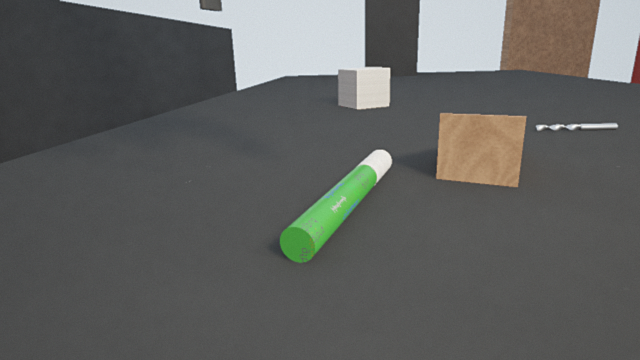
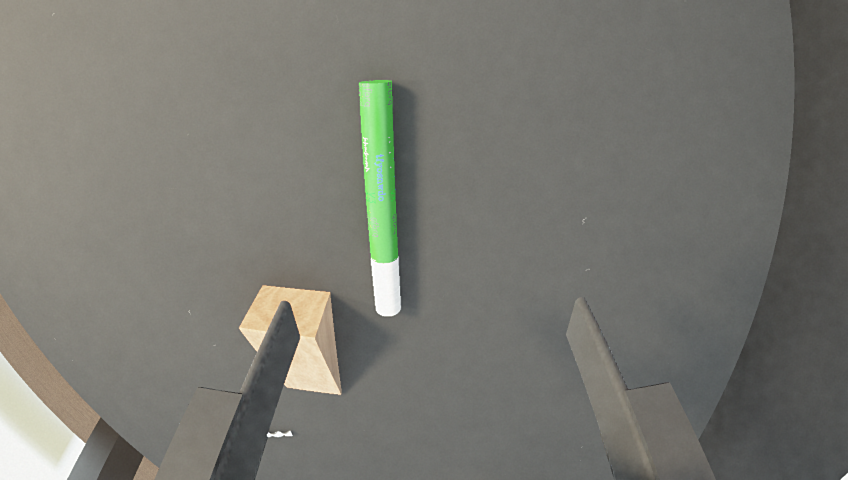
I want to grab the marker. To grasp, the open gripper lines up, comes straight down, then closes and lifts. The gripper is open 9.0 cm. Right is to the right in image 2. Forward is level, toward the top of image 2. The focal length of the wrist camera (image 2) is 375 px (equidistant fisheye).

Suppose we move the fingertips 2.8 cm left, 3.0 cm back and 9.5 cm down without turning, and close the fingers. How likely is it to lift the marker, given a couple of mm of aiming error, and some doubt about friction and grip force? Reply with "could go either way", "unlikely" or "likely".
could go either way

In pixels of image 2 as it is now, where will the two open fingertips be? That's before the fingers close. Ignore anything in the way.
(307, 247) and (461, 246)

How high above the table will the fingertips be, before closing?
1.2 cm
